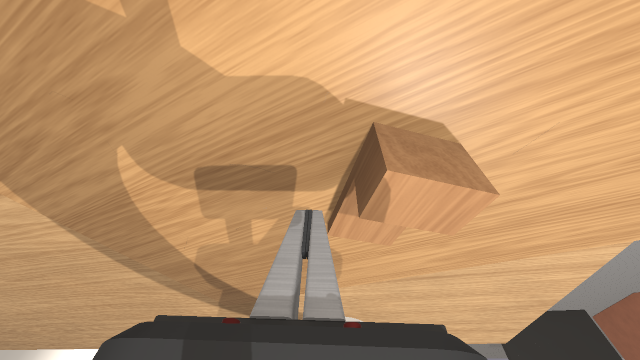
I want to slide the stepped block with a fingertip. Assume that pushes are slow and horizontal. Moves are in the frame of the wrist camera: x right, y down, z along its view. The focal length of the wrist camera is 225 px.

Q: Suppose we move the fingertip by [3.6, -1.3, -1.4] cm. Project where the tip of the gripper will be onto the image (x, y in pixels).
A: [383, 190]

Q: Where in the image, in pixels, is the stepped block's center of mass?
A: [397, 191]

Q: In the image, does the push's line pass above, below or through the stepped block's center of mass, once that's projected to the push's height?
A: Above it

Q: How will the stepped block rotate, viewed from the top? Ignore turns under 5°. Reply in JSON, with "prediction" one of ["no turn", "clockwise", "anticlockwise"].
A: {"prediction": "clockwise"}

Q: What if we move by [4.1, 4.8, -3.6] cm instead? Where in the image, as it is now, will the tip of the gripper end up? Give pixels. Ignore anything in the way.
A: [413, 358]

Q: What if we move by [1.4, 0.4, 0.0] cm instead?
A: [335, 221]

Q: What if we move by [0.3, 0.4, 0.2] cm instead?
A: [315, 220]

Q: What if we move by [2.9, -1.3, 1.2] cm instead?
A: [360, 189]

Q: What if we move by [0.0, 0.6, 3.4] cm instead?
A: [312, 215]
